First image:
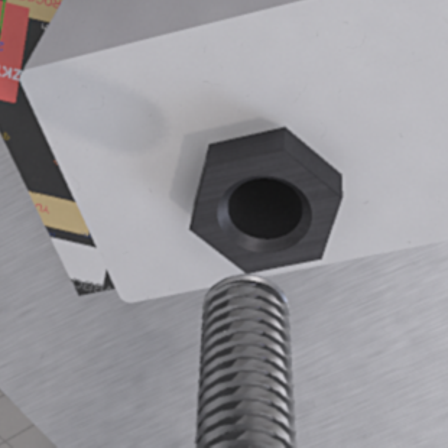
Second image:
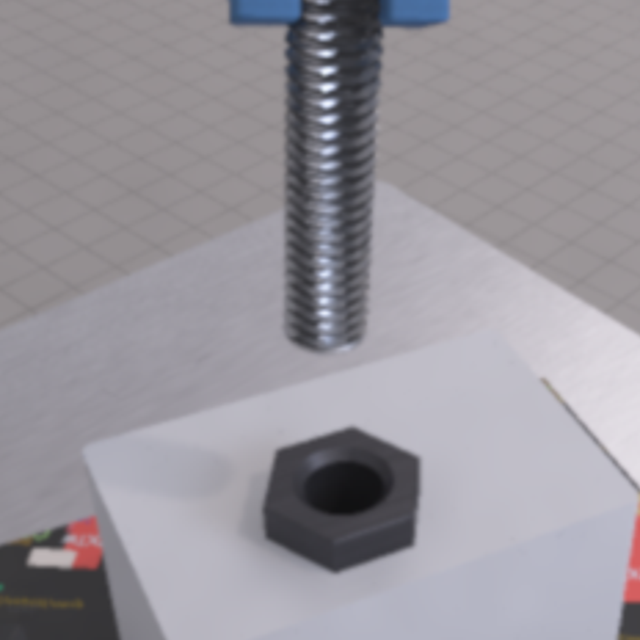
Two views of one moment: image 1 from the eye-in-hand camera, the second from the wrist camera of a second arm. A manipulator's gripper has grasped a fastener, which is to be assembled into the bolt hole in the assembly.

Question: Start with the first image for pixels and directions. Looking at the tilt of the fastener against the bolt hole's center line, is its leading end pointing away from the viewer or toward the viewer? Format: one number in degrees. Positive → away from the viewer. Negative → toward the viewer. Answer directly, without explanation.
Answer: 0
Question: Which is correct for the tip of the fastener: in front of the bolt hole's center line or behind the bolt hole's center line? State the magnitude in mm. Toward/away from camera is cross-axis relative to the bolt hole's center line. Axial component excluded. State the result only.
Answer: 5.1 mm in front
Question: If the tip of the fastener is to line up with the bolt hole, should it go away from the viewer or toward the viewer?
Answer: away
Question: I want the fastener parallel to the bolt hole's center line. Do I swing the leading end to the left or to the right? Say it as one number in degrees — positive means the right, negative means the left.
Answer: 4
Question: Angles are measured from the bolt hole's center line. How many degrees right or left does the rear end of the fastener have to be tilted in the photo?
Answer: 4° left.
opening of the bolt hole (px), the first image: [264, 214]
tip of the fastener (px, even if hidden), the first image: [245, 305]
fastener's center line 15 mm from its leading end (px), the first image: [245, 368]
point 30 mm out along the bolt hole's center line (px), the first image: [257, 313]
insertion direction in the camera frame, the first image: [0.06, -0.45, 0.89]
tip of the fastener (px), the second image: [325, 331]
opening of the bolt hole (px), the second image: [343, 480]
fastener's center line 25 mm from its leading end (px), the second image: [328, 216]
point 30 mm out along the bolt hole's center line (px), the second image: [339, 363]
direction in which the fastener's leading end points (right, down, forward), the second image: [-0.10, 0.77, 0.64]
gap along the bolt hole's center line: 33.7 mm
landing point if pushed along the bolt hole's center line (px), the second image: [331, 464]
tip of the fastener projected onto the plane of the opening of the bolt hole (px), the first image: [255, 194]
